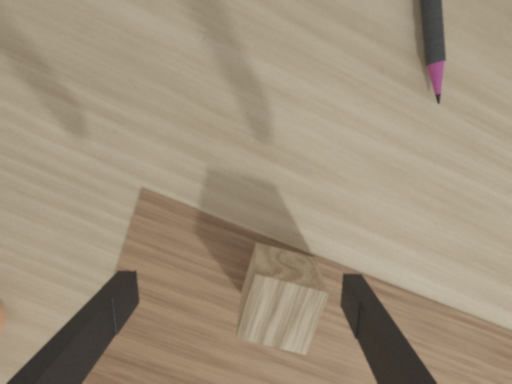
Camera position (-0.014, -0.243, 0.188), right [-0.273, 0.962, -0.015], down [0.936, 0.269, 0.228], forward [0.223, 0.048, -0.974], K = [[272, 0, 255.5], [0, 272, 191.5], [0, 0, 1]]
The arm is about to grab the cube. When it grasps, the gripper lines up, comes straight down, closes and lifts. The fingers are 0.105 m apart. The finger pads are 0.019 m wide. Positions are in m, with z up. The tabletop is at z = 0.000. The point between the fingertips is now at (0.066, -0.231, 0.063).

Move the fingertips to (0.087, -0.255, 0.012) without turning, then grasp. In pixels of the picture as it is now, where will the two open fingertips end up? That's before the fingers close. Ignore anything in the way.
(131, 263) and (278, 264)

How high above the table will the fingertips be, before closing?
0.012 m

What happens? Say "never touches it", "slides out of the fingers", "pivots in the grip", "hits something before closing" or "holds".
hits something before closing
